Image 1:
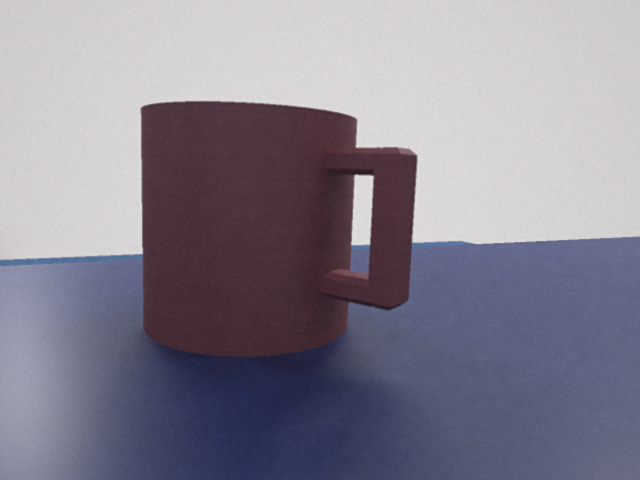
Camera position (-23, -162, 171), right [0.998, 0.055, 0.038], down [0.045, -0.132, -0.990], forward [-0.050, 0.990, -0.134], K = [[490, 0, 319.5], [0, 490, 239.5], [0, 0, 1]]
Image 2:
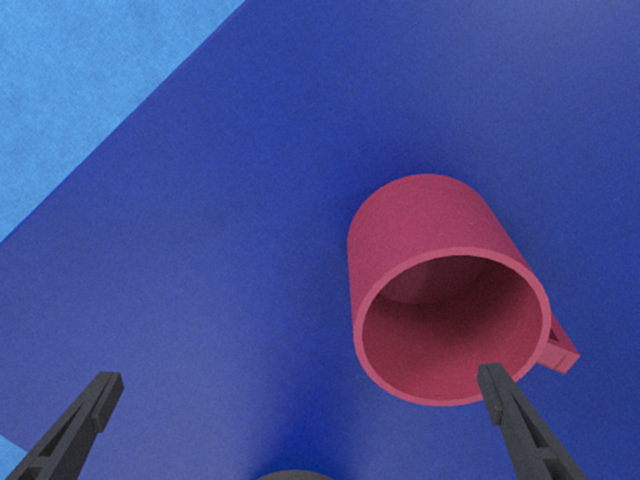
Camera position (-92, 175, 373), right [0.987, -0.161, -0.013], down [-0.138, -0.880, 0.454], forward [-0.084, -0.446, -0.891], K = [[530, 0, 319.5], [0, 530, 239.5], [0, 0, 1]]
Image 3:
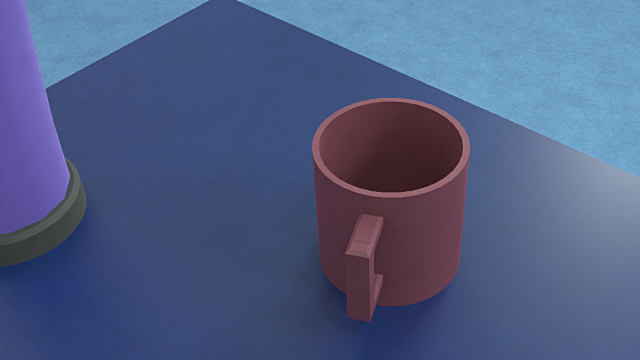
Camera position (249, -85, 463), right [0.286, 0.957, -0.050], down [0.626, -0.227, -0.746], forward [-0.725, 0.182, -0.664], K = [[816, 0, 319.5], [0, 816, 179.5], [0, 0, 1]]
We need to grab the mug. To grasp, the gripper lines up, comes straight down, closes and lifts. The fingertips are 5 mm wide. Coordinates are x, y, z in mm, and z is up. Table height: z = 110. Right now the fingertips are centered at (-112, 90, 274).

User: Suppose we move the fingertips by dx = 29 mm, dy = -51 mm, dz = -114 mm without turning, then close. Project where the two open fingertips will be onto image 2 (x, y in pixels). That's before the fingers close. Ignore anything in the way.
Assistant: (298, 288) and (480, 284)

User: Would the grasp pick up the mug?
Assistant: Yes.

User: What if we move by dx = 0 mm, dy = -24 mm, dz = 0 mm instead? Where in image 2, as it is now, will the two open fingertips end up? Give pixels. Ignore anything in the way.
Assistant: (152, 447) and (479, 441)

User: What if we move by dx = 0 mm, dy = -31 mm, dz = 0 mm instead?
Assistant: (160, 466) and (480, 461)

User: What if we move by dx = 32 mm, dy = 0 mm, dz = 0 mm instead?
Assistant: (249, 364) and (613, 356)

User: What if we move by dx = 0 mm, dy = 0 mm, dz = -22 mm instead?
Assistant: (150, 324) and (456, 317)

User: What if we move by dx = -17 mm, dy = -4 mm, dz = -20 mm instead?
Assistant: (94, 349) and (397, 342)
